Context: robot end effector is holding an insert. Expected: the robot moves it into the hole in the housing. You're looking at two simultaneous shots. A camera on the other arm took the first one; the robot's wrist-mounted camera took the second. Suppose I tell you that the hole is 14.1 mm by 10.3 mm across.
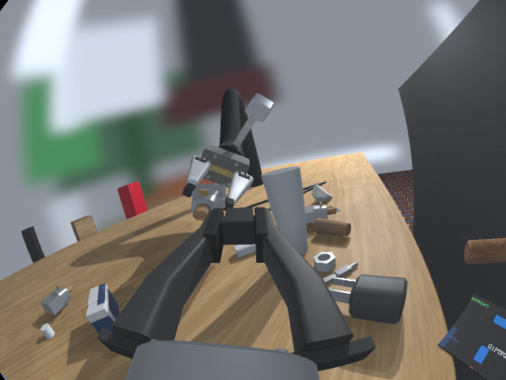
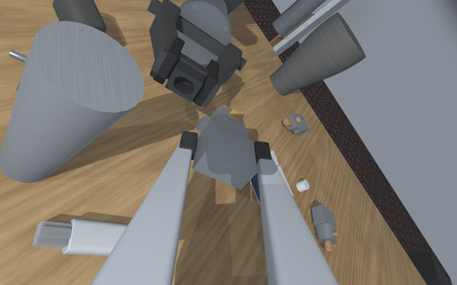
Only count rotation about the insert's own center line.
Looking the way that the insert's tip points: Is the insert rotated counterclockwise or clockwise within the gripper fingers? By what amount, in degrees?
21 degrees clockwise
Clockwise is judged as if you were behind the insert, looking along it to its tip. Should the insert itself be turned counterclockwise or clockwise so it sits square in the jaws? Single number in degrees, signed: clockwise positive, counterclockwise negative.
-21
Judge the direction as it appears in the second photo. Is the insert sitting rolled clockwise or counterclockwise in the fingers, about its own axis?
clockwise
